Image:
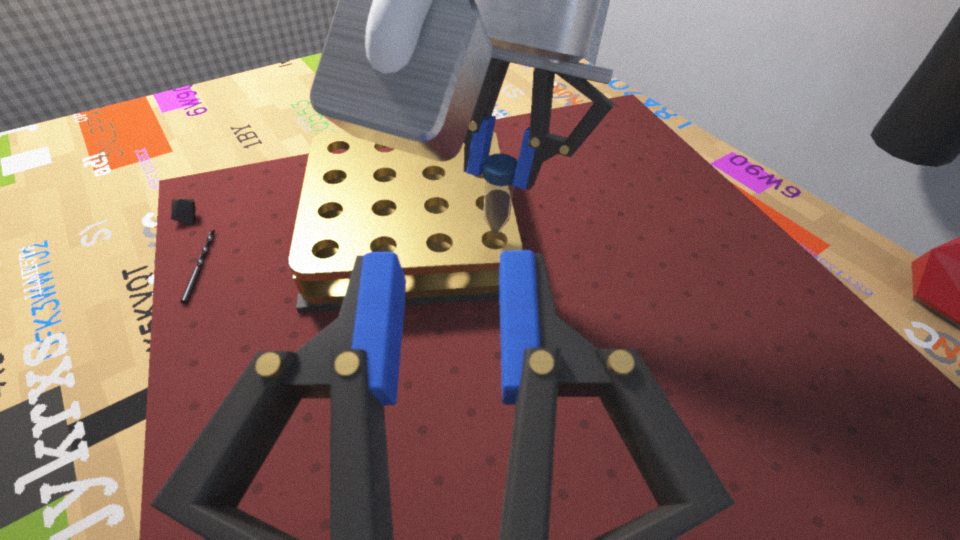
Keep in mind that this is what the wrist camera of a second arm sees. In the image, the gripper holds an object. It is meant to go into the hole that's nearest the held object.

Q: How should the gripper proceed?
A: It's lined up and straight, so guide it straight in.
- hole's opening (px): (494, 239)
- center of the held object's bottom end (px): (495, 232)
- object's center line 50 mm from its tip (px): (501, 166)
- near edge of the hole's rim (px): (493, 249)
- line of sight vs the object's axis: 45.6°
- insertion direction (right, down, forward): [-0.04, 0.65, 0.76]
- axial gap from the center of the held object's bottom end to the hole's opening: 6.0 mm
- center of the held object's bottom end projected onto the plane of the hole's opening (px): (494, 239)
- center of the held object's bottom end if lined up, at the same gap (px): (495, 232)
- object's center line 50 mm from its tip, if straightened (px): (501, 167)
